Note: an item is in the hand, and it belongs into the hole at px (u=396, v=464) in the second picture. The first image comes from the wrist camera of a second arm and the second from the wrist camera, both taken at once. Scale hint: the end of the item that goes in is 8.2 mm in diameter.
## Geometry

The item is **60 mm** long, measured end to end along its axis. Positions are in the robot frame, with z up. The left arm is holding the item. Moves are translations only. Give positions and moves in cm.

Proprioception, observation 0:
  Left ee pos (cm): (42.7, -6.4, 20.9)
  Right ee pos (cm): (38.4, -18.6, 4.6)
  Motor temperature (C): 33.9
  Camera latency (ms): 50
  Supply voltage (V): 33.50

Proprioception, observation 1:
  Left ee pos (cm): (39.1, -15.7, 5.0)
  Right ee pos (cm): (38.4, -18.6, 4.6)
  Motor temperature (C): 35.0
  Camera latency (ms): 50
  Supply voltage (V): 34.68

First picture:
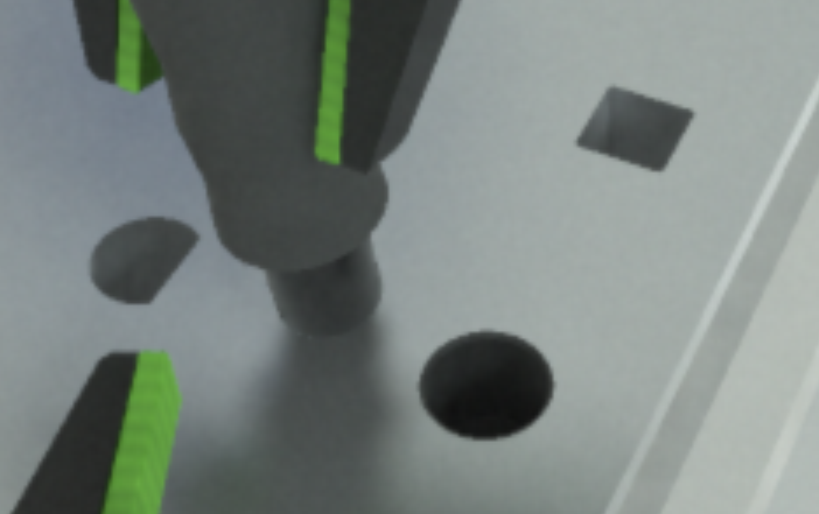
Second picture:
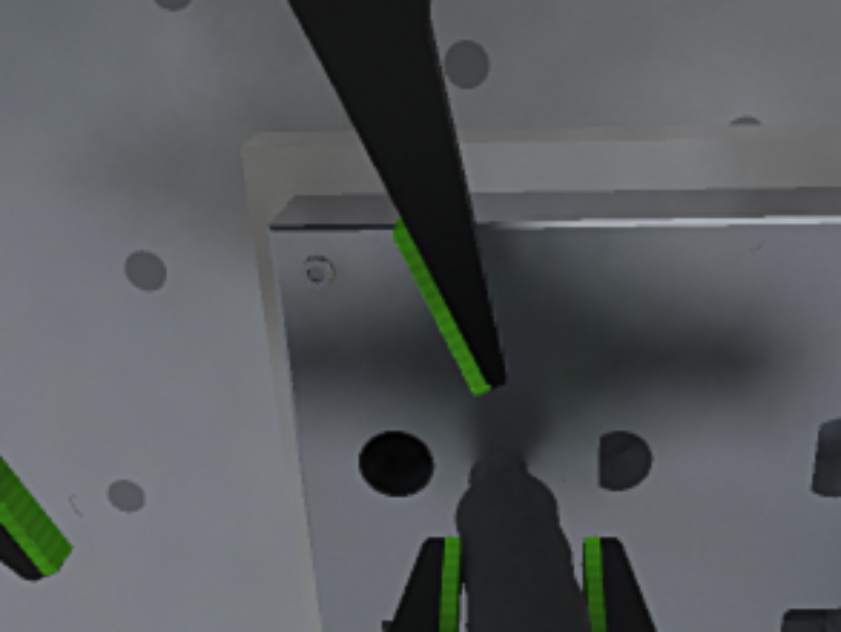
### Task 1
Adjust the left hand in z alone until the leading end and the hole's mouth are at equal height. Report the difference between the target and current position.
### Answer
(0.0, 0.0, -0.2)

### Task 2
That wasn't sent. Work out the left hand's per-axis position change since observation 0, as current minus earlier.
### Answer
(-3.6, -9.3, -15.9)
